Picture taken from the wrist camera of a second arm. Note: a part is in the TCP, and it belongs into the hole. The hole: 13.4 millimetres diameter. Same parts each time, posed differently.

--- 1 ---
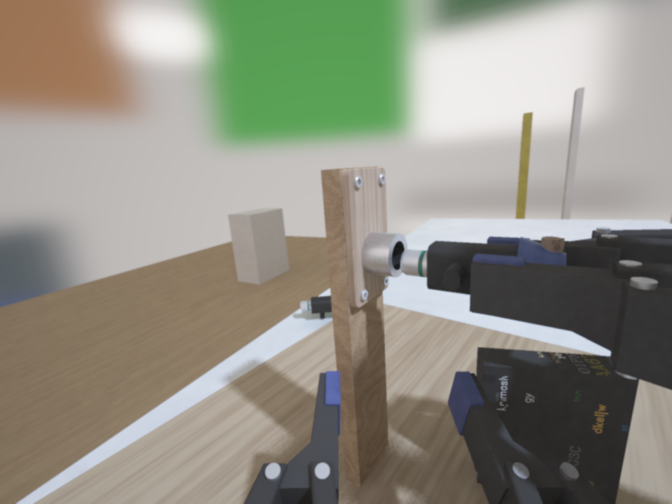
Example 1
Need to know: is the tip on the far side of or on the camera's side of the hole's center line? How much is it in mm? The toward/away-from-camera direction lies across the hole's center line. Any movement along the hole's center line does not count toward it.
far side, 1 mm
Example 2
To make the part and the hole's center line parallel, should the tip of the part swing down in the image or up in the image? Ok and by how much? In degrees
up, 1.1 deg
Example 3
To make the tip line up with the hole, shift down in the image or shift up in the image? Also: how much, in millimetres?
up, 3 mm
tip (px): (404, 261)

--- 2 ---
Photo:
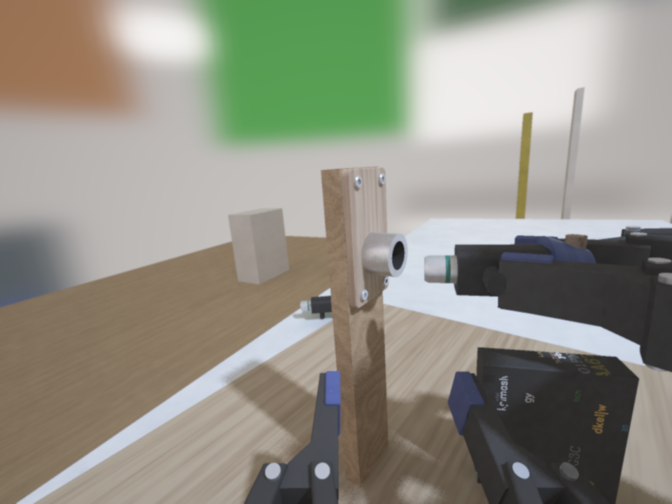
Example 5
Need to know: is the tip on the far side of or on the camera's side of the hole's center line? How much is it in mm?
camera's side, 1 mm
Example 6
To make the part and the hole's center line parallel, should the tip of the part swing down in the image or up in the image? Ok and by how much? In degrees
up, 6.3 deg
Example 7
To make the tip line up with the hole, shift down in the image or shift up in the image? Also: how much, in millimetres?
up, 5 mm
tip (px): (424, 269)

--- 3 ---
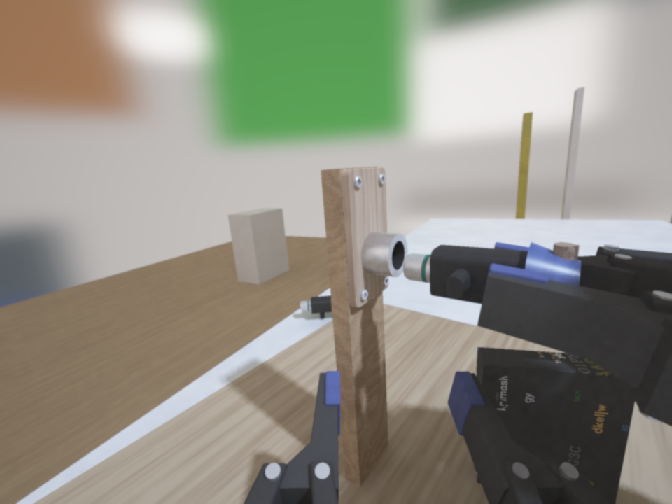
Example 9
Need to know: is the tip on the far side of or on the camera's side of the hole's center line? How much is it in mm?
camera's side, 4 mm
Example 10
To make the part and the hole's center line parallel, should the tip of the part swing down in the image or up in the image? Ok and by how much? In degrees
up, 0.1 deg
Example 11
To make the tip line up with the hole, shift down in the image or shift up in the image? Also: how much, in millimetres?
up, 4 mm
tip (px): (408, 266)

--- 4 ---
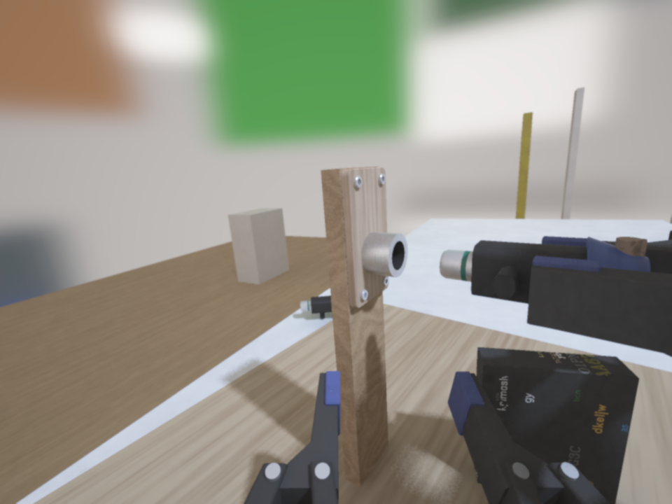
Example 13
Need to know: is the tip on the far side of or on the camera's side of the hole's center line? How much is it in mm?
camera's side, 4 mm
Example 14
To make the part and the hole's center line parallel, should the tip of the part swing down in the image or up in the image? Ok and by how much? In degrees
0.0 deg
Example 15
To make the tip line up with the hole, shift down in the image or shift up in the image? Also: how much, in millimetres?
up, 1 mm
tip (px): (443, 263)

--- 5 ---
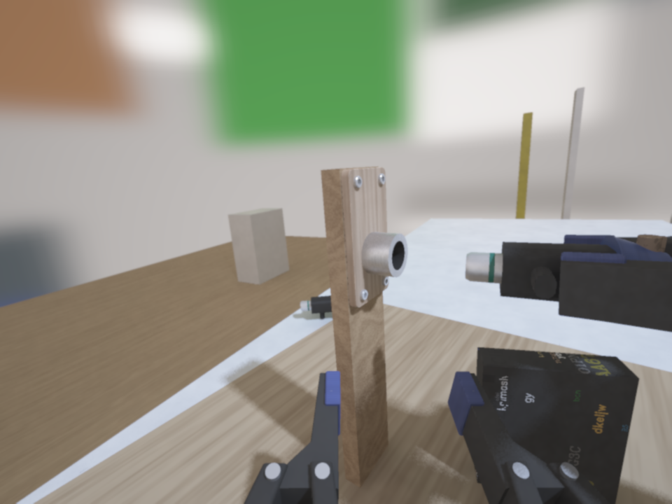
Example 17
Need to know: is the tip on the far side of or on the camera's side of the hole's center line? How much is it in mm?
far side, 1 mm
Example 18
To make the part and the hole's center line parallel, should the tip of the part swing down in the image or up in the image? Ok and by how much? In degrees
up, 3.0 deg
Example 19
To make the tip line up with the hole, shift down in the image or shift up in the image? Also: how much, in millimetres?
up, 1 mm
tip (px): (466, 266)

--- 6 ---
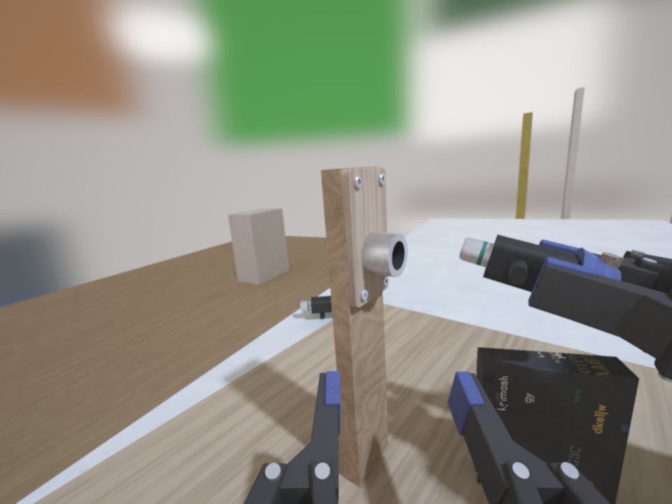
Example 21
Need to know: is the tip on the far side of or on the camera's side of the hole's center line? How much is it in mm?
far side, 26 mm
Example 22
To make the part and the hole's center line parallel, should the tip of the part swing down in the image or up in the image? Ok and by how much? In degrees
down, 11.7 deg
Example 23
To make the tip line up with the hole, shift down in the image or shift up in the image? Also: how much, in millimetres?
down, 6 mm
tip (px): (462, 247)

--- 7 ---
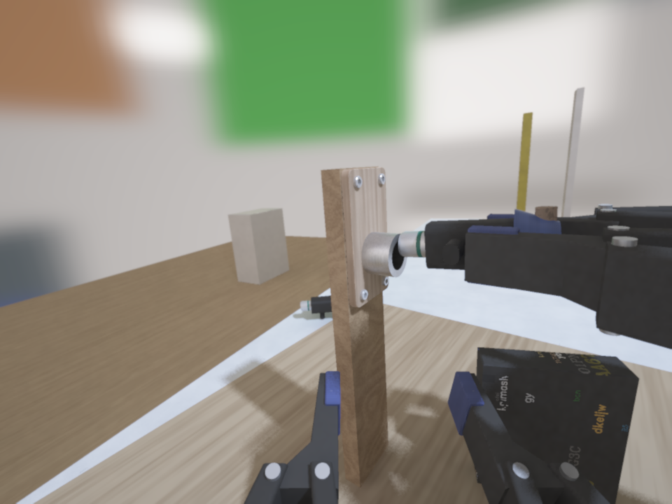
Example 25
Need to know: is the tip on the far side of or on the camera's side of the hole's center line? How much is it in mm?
far side, 1 mm
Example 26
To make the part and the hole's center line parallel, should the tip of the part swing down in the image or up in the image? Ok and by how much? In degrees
up, 4.4 deg
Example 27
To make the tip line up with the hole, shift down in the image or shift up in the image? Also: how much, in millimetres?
down, 5 mm
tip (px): (402, 244)

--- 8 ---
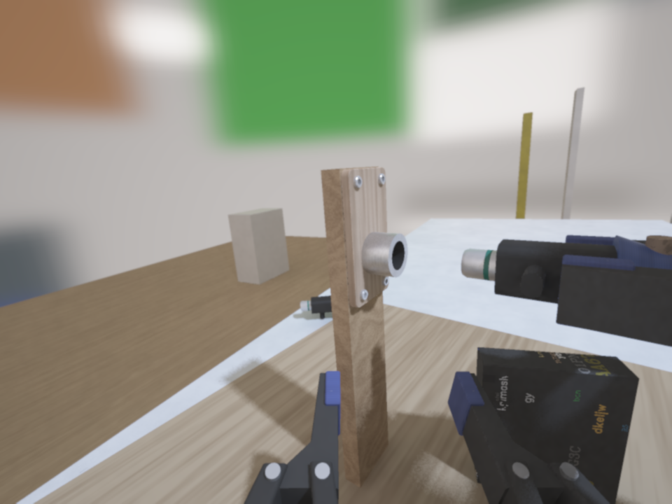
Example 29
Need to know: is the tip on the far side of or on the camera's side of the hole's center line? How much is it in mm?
0 mm
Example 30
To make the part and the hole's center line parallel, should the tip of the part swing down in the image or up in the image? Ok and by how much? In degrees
0.0 deg
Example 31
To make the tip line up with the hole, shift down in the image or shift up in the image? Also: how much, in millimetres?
0 mm
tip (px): (464, 262)
